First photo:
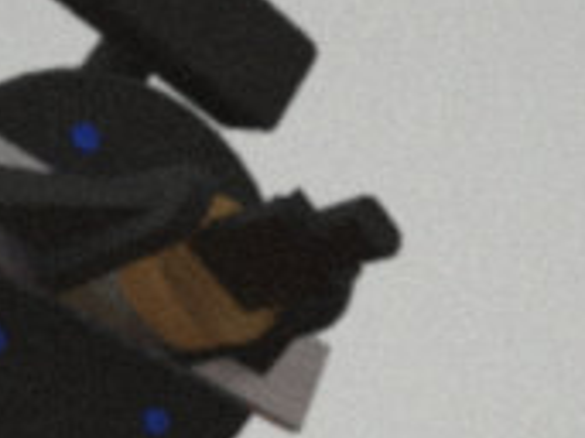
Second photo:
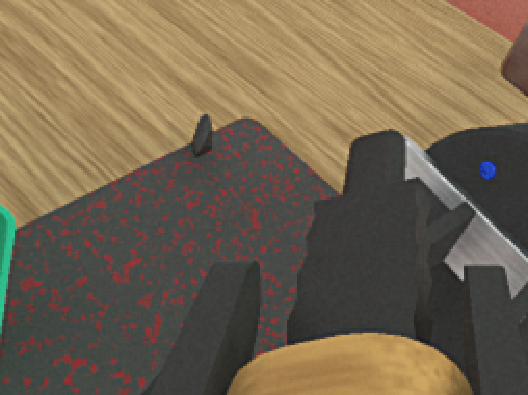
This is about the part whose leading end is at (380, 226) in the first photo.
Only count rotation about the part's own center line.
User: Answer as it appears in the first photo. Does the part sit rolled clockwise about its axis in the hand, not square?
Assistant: yes

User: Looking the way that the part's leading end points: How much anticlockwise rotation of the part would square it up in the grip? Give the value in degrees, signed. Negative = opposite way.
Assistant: -19
